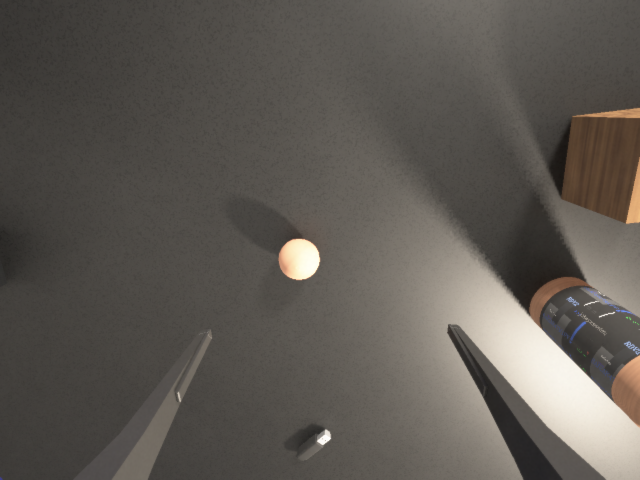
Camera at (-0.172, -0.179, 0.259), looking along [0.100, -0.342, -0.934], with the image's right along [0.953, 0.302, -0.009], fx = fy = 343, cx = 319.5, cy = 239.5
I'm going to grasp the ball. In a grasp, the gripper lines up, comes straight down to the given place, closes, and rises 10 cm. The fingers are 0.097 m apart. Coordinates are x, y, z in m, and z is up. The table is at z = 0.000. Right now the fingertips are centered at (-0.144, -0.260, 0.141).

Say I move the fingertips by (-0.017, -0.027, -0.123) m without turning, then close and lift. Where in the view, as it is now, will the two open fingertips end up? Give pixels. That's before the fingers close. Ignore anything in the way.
(231, 257) and (357, 254)

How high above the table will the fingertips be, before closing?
0.018 m

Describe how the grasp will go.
It's held firmly, and lifts cleanly.

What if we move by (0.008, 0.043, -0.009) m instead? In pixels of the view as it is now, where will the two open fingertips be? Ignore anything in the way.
(259, 239) and (504, 232)

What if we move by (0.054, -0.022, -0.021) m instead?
(320, 369) and (512, 365)

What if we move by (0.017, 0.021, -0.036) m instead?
(276, 263) and (472, 258)

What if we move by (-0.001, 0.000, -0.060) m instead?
(241, 269) and (410, 265)
